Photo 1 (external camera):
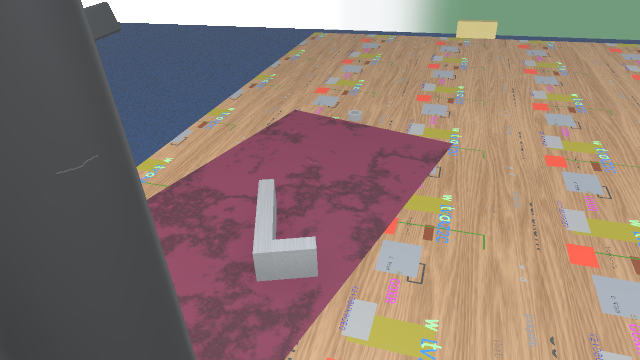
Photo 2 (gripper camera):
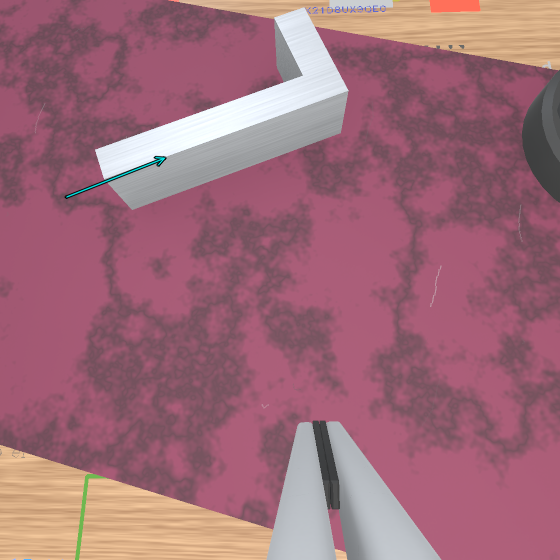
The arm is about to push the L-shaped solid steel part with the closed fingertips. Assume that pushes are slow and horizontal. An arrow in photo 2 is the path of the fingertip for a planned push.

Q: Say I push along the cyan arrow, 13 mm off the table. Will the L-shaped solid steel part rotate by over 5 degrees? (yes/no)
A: no
